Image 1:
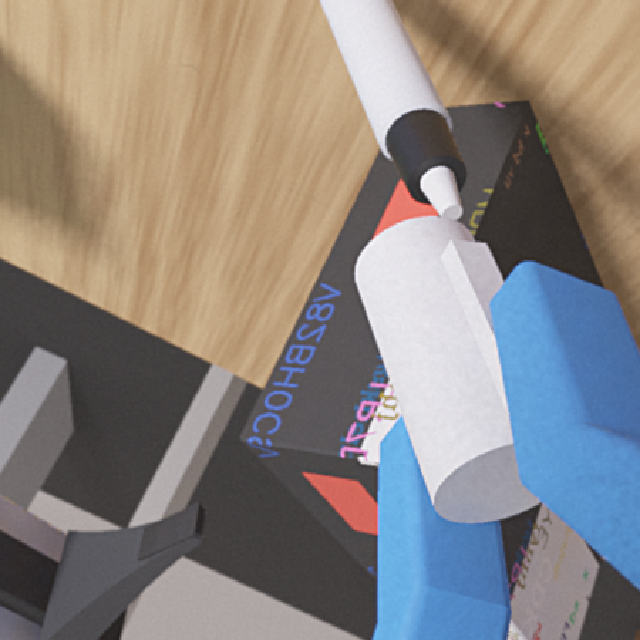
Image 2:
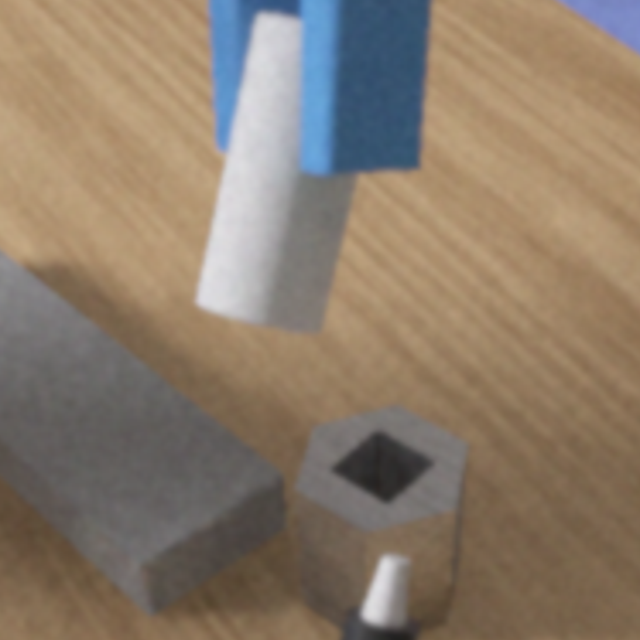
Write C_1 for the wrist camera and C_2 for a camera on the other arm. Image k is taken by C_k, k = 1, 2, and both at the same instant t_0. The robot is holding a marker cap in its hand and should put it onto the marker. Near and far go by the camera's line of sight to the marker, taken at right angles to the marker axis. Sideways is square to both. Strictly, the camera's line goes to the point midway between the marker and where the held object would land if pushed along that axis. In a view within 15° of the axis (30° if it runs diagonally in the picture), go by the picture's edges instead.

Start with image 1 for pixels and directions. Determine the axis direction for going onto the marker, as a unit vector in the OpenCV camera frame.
[-0.21, -0.73, 0.65]

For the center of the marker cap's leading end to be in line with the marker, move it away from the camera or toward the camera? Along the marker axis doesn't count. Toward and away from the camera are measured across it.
Away

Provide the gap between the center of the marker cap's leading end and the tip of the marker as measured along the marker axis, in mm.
24.2

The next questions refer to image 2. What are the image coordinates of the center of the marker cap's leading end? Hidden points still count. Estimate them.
(258, 318)

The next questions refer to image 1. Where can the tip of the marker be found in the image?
(452, 213)

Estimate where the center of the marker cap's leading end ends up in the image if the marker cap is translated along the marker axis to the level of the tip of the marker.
(364, 134)

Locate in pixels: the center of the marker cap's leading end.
(414, 260)

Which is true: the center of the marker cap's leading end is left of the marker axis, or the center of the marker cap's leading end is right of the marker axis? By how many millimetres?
6.6 mm left

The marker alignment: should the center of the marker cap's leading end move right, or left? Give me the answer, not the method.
Right

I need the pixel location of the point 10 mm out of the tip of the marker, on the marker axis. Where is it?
(473, 260)

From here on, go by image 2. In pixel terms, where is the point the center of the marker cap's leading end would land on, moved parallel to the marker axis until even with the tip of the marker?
(222, 528)

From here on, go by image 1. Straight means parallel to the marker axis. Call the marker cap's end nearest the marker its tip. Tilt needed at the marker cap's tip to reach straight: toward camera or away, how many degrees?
Away, 3°

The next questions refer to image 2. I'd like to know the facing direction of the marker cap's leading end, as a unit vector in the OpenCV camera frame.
[-0.24, 0.93, 0.30]

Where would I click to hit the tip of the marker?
(396, 559)

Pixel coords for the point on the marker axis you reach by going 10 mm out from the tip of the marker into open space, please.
(414, 476)

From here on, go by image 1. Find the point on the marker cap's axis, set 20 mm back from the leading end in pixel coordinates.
(470, 400)

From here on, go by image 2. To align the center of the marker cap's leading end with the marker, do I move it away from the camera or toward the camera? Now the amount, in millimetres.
1.4 mm away

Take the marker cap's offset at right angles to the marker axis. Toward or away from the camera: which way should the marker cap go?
Away from the camera
